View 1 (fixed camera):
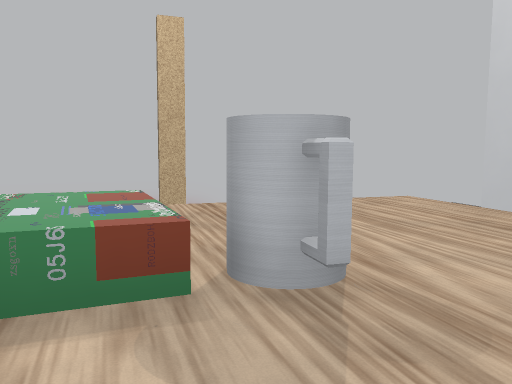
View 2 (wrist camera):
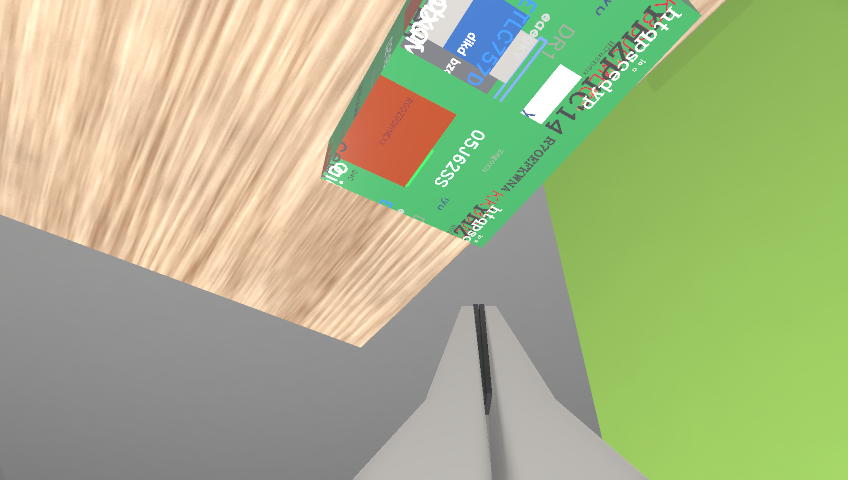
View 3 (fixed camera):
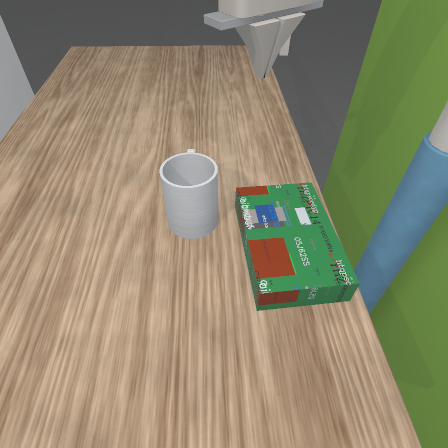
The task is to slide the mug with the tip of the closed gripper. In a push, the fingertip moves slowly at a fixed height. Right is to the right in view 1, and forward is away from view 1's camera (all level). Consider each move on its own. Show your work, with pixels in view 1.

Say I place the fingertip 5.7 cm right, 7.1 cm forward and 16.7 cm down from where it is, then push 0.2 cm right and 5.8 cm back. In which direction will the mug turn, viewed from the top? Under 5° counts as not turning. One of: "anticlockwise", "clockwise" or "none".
Center of mass: [290, 206]
Path: [253, 193] to [256, 203]
Looking along the push, its line passes 1.9 cm right of the center of mass.
Pushing on the right turns it counterclockwise.
Answer: anticlockwise

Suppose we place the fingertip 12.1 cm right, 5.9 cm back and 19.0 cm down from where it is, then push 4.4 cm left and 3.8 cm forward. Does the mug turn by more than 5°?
Center of mass: [290, 206]
Path: [398, 278] to [290, 256]
Looking along the push, its line passes 1.5 cm left of the center of mass.
Pushing on the left turns it clockwise.
Answer: Yes
